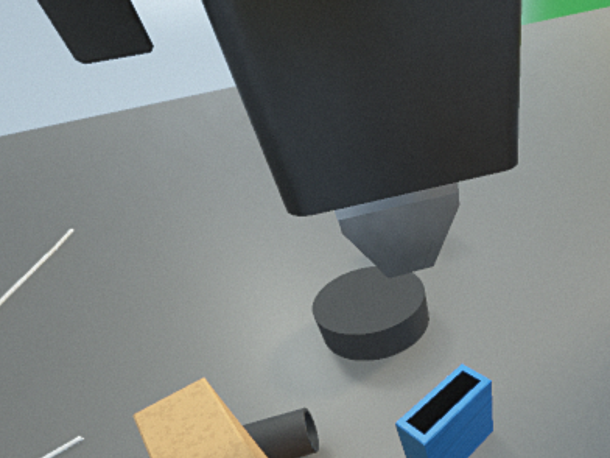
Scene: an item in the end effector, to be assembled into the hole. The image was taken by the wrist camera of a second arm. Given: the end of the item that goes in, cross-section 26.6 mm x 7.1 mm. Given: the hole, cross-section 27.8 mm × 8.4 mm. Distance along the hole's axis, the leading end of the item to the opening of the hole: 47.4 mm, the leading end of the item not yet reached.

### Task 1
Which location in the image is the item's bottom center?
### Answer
(409, 269)
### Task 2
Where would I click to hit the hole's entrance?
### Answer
(444, 400)
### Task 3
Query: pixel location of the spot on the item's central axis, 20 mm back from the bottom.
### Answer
(394, 189)
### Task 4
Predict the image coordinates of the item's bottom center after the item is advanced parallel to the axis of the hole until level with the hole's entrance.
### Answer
(433, 391)
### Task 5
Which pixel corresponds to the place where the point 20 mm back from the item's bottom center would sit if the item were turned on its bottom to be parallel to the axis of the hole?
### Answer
(394, 188)
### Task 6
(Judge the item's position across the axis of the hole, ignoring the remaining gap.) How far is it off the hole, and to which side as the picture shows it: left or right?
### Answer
3 mm to the left
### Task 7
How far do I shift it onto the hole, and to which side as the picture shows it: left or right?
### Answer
3 mm to the right
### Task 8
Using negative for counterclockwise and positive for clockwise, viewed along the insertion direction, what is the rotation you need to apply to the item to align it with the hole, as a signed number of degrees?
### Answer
-30°
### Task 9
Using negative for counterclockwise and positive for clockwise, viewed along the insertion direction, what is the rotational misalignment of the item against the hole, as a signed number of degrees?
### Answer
+30°
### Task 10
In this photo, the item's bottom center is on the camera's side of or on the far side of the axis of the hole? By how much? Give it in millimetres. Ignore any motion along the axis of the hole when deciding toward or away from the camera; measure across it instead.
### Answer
5 mm to the far side
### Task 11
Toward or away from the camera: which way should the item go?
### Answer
Toward the camera
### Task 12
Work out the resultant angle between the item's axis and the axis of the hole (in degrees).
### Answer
1
